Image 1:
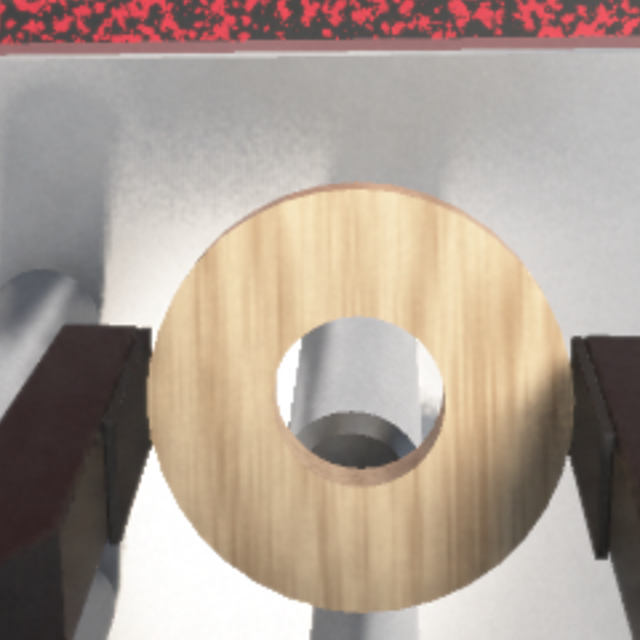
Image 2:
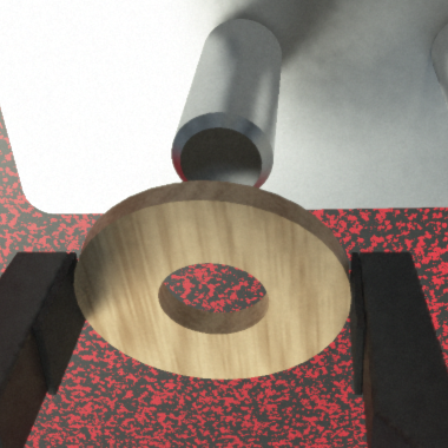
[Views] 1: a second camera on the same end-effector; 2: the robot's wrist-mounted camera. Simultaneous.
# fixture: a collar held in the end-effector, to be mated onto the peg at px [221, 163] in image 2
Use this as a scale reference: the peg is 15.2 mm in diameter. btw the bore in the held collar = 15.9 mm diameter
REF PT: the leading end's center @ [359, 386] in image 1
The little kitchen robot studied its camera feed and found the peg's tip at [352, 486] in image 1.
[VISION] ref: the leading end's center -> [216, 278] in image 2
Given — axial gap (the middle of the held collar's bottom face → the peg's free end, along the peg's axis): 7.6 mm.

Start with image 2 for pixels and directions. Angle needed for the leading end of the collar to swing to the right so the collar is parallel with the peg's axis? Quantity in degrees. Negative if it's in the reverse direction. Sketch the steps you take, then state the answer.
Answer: Leading end at [216, 278]
10 mm back along its center line: [209, 334]
If it were straight, that would be at [208, 326]
The difference has a component of 2.1 px to the right
At about 7.34 px/mm, that's 2.1 / 7.34 = 0.3 mm
Its rear end leans asin(0.3 / 10) = 2° that way, so its leading end points to the left
Final answer: 2
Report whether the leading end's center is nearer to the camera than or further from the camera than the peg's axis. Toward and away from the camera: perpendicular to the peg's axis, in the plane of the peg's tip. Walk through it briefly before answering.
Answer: Image 2: leading end at [216, 278], peg at [221, 163]
Image 1: leading end at [359, 386], peg at [352, 486]
Let g be the gap along the axis, d the offset away from image 2's camera, and s the offset to the right in image 2
s ≈ 2.3 mm
In image 2 it looks 16.8 mm out along the axis: 0.53 g + 0.85 d - 0.02 s = 16.8
In image 1 it looks -8.9 mm out along the axis: 0.54 g - 0.83 d - 0.14 s = -8.9
Solving: g = 7.4 mm, d = 15.2 mm
Final answer: Further
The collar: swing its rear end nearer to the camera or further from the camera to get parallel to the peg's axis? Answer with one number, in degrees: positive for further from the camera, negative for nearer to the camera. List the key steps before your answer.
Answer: If it were straight, the collar would be seen about 41° from end-on
It's seen about 50° from end-on
Its rear end leans 50 - 41 = 9° further from the camera, so its leading end points nearer to the camera
Final answer: -9
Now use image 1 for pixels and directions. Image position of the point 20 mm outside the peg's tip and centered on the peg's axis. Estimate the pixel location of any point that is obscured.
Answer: [346, 617]
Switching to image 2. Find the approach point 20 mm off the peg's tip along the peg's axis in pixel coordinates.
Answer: [204, 248]
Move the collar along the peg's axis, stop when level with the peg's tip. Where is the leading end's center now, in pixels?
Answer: [221, 246]
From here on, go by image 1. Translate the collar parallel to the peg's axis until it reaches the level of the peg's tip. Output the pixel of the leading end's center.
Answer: [361, 349]
